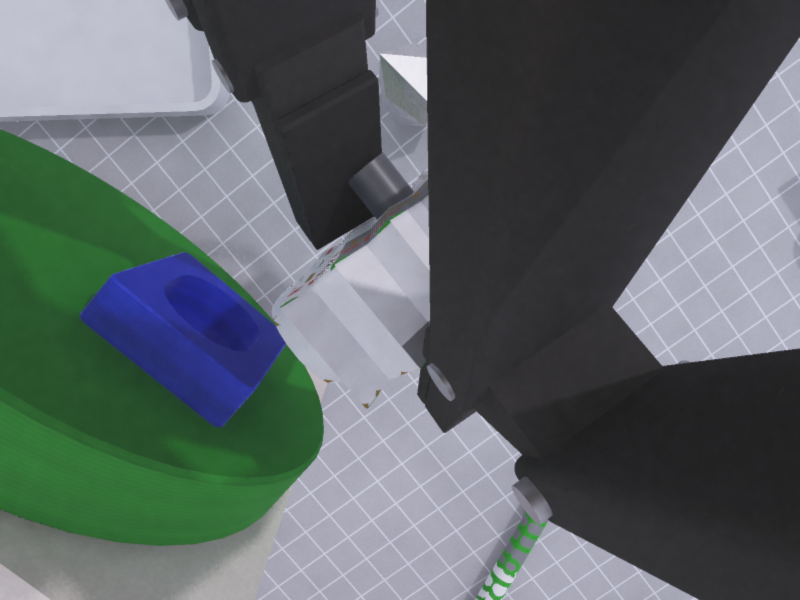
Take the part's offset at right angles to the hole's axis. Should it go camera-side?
No.

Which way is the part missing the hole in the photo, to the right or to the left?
It's missing it to the right.

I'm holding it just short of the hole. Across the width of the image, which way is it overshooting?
To the right.

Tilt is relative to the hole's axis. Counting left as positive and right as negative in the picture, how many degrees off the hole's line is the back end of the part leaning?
-10°

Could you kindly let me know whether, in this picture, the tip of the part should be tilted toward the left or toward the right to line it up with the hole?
The tip should be tilted toward the right.
